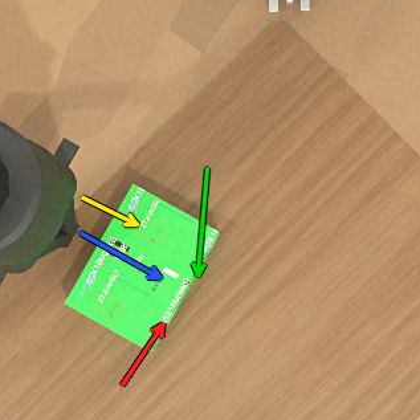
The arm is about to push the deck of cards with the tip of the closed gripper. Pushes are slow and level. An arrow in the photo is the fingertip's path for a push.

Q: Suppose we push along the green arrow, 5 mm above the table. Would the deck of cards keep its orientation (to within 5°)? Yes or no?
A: No
